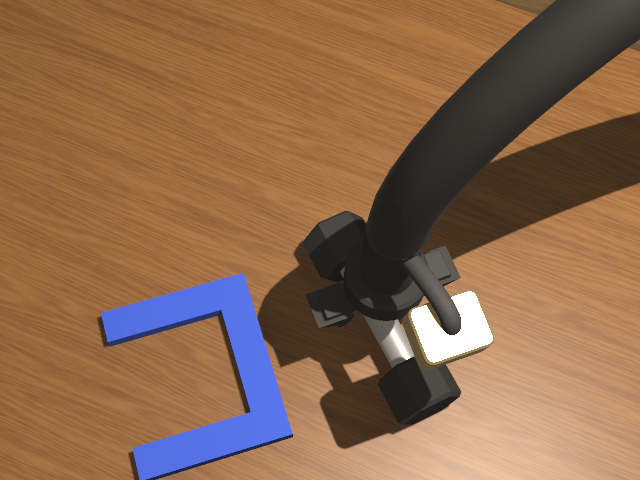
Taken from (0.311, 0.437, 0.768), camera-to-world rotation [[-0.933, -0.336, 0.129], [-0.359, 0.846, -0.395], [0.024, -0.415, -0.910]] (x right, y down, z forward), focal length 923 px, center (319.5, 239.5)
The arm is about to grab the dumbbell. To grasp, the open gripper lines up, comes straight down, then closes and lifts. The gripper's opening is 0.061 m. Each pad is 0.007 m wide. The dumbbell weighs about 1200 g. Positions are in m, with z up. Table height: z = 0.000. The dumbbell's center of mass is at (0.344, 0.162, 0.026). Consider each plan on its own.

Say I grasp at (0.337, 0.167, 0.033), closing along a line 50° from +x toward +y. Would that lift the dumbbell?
No

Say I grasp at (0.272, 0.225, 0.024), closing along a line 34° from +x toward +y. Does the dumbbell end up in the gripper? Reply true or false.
false

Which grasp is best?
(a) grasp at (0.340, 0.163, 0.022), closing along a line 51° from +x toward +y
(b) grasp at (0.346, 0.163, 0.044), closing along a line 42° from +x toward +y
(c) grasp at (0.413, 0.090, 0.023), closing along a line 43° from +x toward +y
(a)

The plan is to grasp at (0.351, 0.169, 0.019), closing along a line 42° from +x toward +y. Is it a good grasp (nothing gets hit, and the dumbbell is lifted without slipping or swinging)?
Yes
